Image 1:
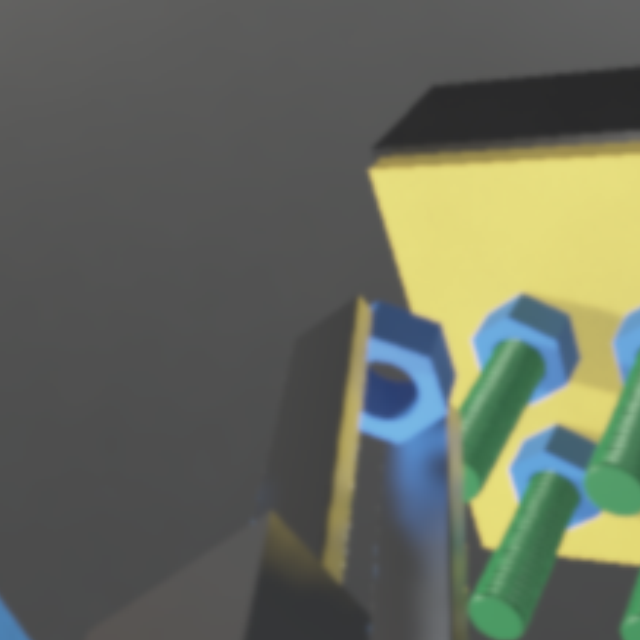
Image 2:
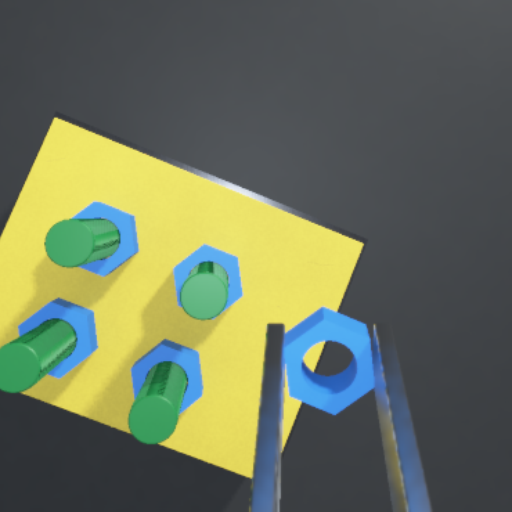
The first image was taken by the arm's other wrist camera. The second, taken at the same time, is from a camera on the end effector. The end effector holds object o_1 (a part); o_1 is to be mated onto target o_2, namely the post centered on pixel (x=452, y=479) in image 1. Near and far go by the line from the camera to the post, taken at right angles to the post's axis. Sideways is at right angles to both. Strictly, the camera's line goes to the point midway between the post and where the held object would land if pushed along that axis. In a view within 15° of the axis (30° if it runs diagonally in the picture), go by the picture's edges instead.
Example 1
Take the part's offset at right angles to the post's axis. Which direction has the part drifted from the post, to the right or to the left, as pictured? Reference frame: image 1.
It has drifted to the left.
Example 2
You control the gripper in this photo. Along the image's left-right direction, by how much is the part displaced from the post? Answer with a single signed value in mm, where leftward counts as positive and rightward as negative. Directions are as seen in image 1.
+17 mm
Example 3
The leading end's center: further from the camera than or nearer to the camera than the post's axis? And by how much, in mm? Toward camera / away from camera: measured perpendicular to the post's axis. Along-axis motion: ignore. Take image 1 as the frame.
nearer, 21 mm
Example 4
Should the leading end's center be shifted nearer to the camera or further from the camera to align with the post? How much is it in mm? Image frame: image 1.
further, 21 mm
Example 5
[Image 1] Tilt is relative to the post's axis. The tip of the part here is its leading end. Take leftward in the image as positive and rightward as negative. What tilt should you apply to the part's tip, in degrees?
-10°
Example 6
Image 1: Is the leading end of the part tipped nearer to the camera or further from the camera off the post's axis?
further
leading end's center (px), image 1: [396, 352]
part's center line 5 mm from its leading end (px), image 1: [388, 374]
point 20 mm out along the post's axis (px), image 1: [398, 574]
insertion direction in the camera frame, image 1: [0.40, -0.43, 0.81]
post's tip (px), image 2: [203, 296]
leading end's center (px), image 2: [327, 350]
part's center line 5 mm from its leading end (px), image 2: [328, 360]
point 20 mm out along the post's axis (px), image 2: [199, 309]
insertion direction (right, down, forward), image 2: [-0.11, 0.06, 0.99]
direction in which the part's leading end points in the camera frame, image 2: [0.00, -0.11, 0.99]
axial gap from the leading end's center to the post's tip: 5 mm
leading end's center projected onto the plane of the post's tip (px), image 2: [324, 346]
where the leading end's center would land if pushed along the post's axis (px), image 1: [410, 333]
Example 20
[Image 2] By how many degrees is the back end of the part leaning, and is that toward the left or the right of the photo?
6°, toward the left.
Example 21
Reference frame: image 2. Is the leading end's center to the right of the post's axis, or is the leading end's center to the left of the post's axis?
right
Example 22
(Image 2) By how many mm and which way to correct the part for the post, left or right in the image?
25 mm left
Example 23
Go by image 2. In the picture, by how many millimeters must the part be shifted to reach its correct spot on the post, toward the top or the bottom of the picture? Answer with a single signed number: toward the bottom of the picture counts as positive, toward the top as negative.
-10 mm
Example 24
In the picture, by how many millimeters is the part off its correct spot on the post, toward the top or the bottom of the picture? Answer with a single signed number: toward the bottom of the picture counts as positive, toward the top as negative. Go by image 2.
+10 mm
